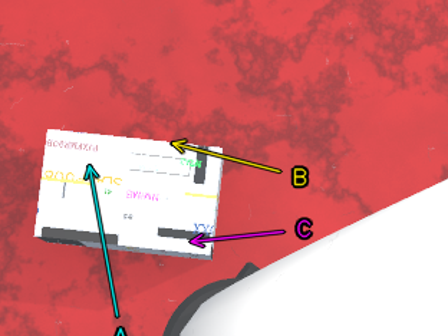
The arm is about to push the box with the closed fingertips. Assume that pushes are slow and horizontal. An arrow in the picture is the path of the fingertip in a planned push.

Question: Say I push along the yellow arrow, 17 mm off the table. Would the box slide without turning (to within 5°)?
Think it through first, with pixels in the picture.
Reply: The push goes from (279, 171) to (172, 143).
In the picture, it goes mostly left.
The center of mass is at (131, 196).
The push's line passes above the center of mass.
Pushing left, above the center of mass, turns it counterclockwise.
Answer: No
